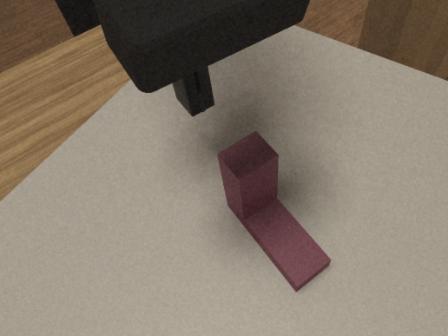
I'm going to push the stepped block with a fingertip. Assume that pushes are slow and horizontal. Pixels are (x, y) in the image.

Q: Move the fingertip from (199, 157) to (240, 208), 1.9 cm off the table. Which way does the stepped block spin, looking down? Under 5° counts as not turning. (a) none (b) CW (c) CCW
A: c
